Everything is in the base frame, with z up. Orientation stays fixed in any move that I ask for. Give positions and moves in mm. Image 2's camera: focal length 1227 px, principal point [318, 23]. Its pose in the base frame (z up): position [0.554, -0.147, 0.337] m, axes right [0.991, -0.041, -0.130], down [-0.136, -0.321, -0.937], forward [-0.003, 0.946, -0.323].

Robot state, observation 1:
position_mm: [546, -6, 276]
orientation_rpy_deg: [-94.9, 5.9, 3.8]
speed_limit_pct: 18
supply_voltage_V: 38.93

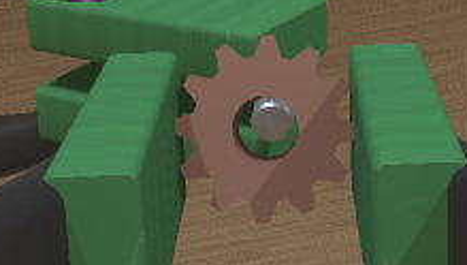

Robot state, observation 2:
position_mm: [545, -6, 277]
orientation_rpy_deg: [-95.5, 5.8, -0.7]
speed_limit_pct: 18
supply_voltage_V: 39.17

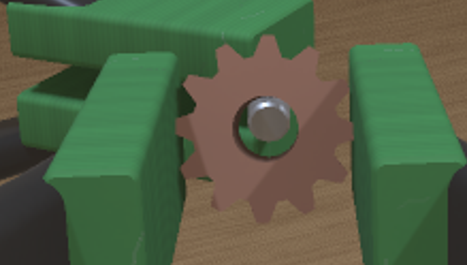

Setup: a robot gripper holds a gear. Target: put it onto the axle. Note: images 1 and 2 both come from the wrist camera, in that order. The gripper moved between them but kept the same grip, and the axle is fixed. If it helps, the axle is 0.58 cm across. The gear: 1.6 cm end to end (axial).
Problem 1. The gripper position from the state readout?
[545, -6, 277]
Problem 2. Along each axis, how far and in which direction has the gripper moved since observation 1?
[-1, 0, 1]
